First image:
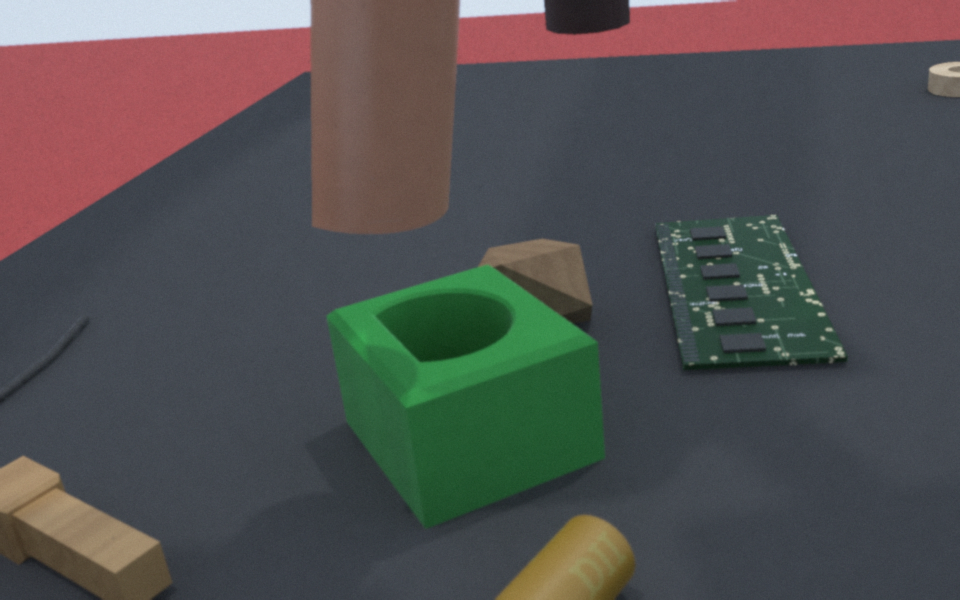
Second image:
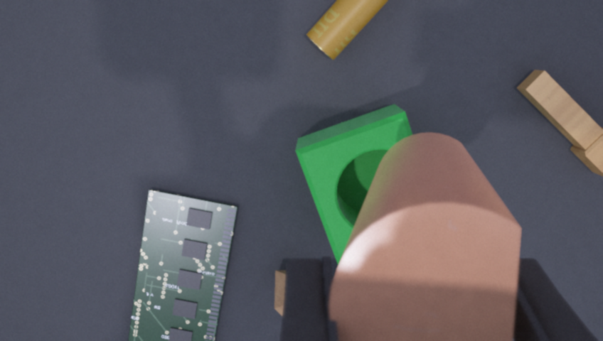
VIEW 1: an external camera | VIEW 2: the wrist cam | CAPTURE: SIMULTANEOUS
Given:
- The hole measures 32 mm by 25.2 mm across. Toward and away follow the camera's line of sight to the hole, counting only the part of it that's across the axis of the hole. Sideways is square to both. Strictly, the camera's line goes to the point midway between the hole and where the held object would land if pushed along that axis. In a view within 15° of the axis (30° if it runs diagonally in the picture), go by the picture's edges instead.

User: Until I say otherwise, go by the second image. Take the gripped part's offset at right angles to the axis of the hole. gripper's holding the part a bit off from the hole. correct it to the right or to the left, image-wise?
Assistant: to the left
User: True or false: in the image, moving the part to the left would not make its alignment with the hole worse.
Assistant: True
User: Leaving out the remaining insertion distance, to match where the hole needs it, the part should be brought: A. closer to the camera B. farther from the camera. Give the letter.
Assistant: B
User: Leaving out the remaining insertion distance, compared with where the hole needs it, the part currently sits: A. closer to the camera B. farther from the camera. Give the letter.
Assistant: A
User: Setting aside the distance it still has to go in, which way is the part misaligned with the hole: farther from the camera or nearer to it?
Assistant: Nearer
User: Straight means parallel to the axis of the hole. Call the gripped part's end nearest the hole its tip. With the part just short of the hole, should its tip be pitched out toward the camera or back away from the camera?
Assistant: Out toward the camera
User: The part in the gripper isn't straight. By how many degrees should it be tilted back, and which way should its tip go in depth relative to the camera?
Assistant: 8°, tip toward the camera
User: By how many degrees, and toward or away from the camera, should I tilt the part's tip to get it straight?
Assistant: 8 degrees, toward the camera.
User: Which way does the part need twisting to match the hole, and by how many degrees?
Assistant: Counterclockwise, 20°
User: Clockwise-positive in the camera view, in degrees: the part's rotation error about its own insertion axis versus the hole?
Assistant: 20°
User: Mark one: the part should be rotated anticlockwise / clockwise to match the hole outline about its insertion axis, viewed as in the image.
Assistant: anticlockwise
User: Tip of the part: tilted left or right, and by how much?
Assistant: Right by 7°
